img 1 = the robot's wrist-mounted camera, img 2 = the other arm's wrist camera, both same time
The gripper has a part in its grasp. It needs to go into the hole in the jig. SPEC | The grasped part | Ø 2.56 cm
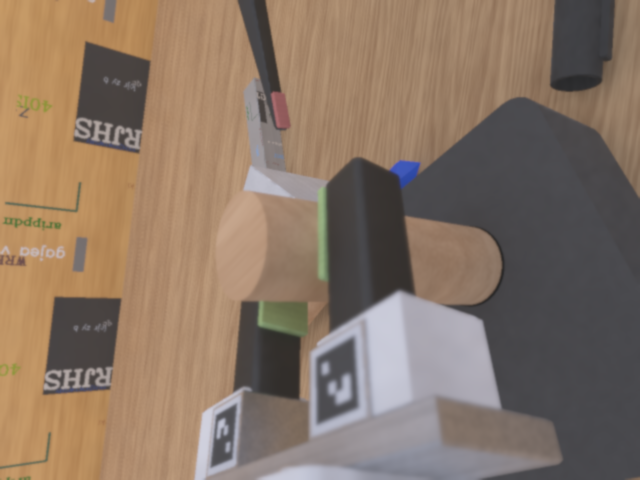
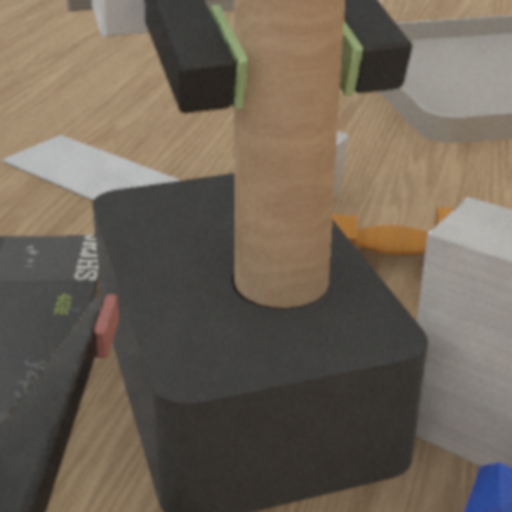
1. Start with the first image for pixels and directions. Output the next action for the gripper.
It's lined up and straight, so guide it straight in.
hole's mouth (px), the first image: x=468, y=266
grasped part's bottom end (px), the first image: x=467, y=265
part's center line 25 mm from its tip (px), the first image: x=414, y=260
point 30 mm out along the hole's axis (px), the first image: x=404, y=259
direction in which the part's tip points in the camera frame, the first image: [0.81, 0.09, 0.58]
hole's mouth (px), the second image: x=279, y=280
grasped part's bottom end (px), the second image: x=281, y=280
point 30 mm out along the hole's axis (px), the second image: x=282, y=183
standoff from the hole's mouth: 0.0002 m
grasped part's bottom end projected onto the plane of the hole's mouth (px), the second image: x=281, y=281
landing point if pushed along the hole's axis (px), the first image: x=467, y=265

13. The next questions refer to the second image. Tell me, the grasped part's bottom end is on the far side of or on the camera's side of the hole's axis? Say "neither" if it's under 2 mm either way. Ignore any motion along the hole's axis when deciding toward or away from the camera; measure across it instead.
neither
